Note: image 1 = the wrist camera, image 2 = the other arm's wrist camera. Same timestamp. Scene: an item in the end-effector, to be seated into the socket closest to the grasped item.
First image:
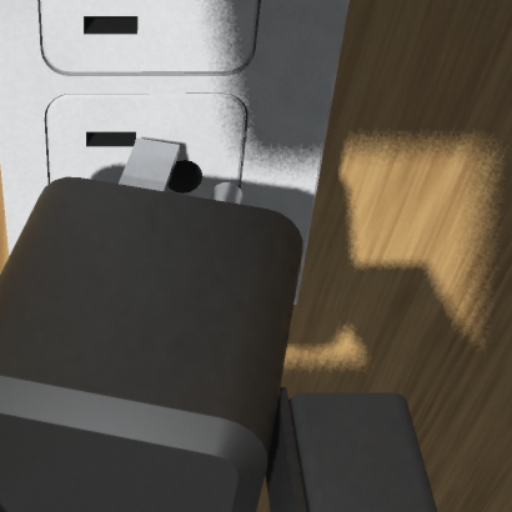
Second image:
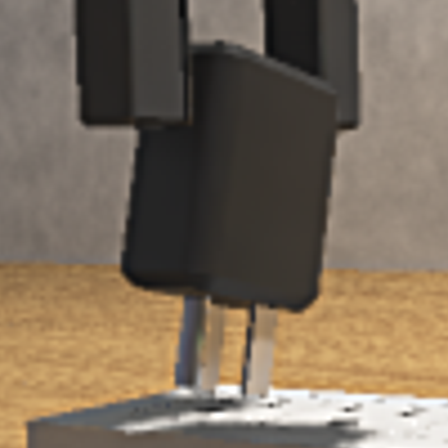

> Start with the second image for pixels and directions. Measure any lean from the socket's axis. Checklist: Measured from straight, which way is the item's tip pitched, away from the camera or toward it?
The tip is pitched 9° toward the camera.
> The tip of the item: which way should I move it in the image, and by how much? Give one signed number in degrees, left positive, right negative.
-9°
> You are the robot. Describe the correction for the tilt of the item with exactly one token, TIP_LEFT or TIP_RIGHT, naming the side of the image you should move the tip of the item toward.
TIP_RIGHT
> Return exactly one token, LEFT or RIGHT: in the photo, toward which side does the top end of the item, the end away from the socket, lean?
RIGHT
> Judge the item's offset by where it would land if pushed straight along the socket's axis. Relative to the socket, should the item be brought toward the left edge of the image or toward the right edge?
It should be brought toward the right edge.
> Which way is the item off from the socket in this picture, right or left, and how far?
Left, 3.9 mm
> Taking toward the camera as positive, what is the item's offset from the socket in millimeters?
5.1 mm
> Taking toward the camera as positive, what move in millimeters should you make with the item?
-5.1 mm
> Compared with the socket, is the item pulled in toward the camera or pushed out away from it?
Pulled in
